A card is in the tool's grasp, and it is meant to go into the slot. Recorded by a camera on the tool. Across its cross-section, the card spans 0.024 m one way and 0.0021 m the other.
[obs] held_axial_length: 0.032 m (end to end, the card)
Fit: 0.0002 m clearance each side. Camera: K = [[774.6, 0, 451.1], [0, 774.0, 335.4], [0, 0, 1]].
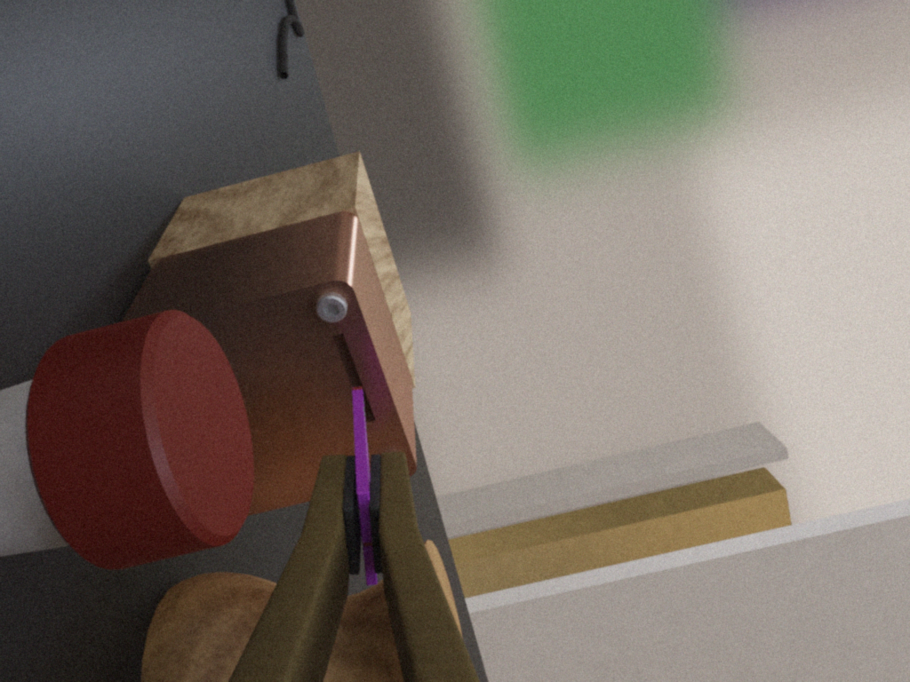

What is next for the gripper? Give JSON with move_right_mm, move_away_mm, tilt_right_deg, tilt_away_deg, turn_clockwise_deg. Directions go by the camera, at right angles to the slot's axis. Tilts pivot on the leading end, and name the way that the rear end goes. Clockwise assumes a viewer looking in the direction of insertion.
{"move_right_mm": -2.0, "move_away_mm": -8.0, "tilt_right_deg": -3, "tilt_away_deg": 0, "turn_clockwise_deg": -13}
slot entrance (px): (354, 379)
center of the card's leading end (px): (361, 431)
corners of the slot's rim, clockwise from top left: (331, 336), (342, 333), (375, 420), (365, 422)
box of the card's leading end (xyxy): [352, 386, 369, 473]
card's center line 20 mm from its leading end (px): (365, 495)
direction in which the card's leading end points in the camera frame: [-0.13, -0.53, 0.84]
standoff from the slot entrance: 7.8 mm
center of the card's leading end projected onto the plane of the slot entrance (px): (362, 409)
